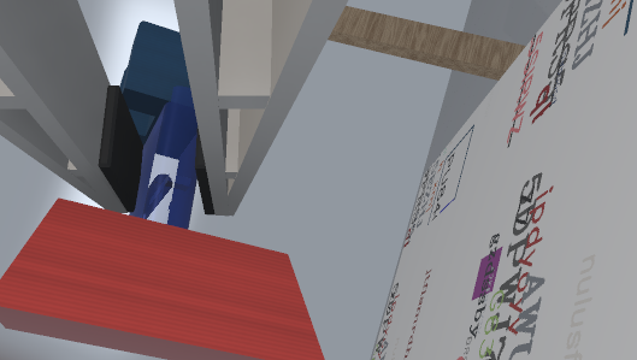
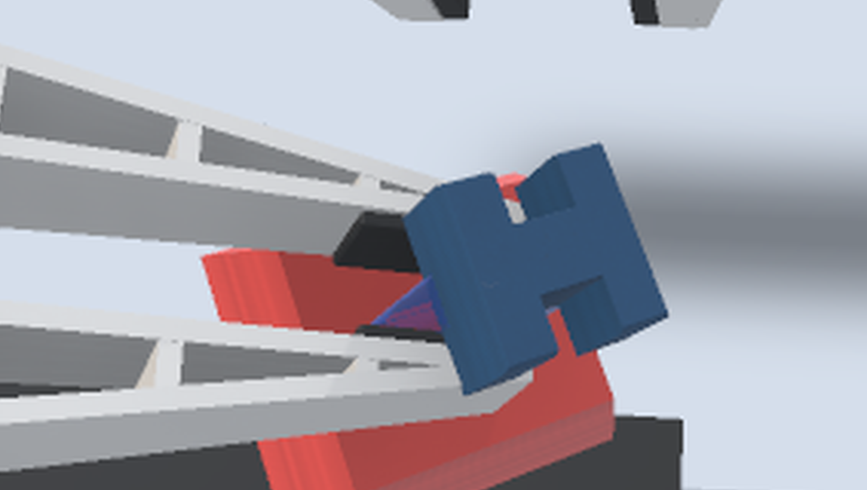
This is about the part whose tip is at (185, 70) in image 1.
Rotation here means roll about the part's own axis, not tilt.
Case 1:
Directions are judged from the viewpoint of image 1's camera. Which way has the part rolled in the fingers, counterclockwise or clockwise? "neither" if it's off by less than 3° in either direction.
Clockwise
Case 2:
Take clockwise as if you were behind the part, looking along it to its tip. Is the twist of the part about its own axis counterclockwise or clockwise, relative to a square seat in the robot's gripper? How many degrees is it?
Clockwise, 22°
